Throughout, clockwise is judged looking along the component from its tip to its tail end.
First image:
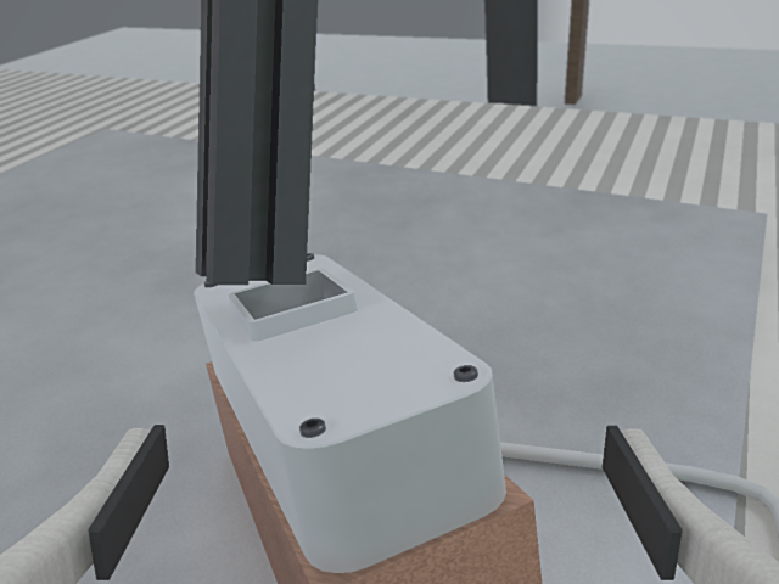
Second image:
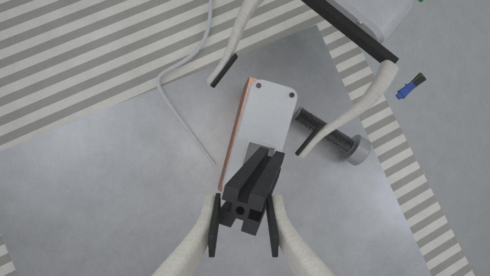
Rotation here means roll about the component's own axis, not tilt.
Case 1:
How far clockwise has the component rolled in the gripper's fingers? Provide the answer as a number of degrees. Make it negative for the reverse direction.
-13
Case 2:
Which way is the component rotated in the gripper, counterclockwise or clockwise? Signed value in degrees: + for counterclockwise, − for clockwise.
13
